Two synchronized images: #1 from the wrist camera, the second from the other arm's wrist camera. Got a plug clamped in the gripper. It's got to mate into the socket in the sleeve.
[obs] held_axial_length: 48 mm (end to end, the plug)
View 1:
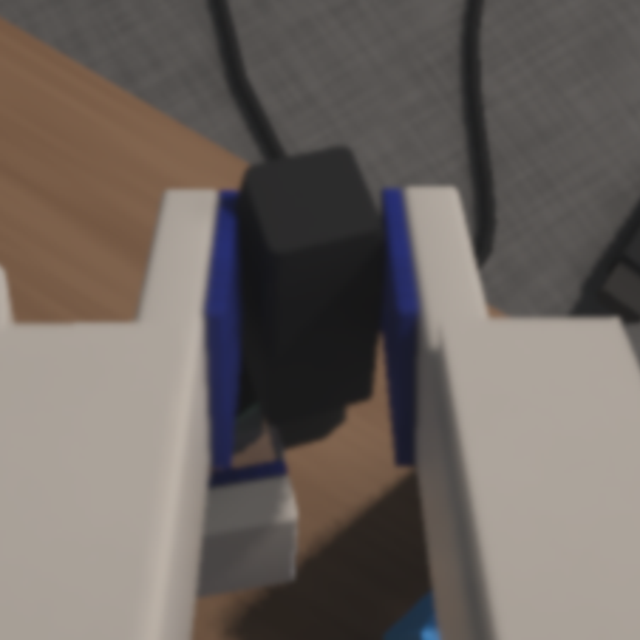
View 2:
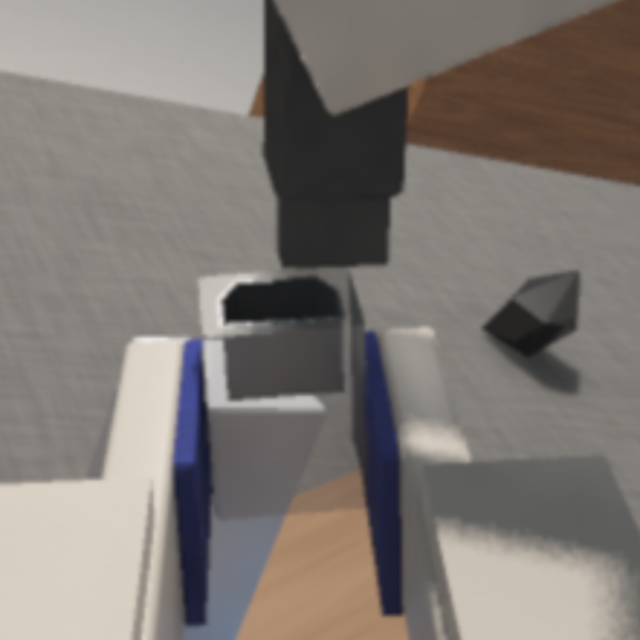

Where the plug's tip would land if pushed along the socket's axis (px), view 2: (329,255)
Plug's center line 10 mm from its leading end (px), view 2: (331,174)
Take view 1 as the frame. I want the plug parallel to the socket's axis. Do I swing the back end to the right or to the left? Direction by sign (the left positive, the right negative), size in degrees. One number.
1
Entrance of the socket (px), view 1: (220,381)
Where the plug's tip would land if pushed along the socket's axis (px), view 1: (304,404)
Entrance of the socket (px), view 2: (278,300)
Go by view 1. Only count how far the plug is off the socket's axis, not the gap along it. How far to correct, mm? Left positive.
11.9 mm
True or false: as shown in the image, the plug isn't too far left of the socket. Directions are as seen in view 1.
True
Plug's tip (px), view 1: (304,402)
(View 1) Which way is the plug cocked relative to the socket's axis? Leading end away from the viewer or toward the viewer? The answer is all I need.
Away
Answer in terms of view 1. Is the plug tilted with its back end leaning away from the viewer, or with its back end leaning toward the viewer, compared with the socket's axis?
Toward
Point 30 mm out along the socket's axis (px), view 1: (208,253)
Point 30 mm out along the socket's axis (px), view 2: (267,45)
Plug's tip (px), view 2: (329,251)
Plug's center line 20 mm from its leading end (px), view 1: (307,327)
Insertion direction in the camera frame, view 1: [0.01, 0.72, 0.69]
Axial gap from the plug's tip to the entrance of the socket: 0.5 mm
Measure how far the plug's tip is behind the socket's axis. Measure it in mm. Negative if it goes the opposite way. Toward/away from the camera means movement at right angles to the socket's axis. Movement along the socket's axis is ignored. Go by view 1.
-4.9
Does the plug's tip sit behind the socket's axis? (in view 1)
No
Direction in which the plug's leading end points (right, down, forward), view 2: [-0.01, 0.93, 0.37]
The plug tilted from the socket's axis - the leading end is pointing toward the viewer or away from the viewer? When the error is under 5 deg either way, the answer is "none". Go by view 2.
none
